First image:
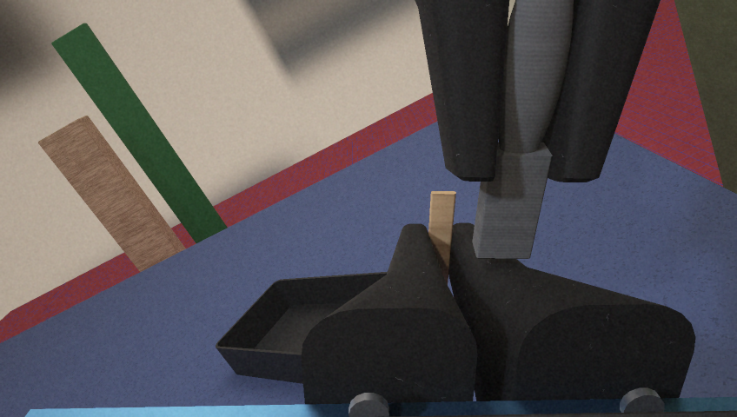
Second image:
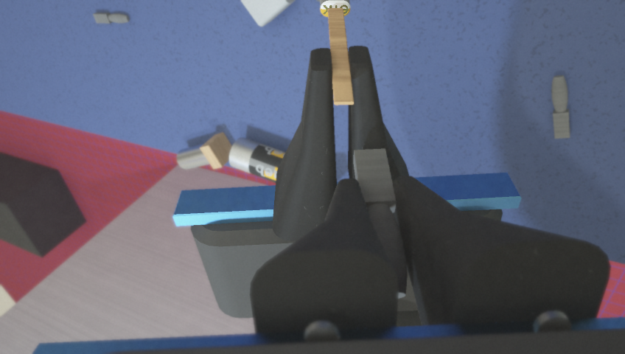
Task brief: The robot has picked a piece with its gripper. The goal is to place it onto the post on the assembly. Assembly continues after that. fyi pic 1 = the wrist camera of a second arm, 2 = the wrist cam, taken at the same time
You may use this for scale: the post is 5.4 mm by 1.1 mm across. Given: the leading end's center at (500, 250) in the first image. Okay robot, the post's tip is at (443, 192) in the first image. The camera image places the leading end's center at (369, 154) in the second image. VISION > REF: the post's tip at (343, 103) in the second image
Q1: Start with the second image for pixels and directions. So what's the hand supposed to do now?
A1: Shift the piece 5 mm to the left and 21 mm toward the viewer. Then slide it straight on.
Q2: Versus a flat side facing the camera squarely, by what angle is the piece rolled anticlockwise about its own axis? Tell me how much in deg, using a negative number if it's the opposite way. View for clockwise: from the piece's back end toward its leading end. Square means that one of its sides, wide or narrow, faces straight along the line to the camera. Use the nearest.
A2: -10
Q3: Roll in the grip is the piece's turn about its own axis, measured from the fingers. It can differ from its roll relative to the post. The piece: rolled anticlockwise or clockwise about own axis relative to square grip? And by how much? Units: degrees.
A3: 0°
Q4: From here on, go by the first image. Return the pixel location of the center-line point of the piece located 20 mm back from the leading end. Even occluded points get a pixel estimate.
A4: (517, 150)
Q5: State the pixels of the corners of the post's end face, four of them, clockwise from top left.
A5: (431, 191), (455, 191), (456, 194), (431, 193)
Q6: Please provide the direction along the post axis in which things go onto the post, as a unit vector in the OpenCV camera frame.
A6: [0.02, 0.83, 0.56]
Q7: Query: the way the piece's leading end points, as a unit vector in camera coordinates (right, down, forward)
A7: [0.00, 0.85, 0.53]
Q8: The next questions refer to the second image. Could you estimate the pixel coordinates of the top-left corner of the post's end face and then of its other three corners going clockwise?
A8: (334, 101), (353, 101), (353, 104), (334, 104)
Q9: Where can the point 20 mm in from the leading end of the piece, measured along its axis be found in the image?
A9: (377, 206)
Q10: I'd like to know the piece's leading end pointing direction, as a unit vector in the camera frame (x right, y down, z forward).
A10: [-0.03, -0.74, 0.67]
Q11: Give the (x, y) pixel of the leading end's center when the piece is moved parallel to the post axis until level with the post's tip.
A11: (369, 154)
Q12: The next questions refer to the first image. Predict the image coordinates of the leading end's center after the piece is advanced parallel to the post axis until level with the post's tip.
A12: (500, 252)
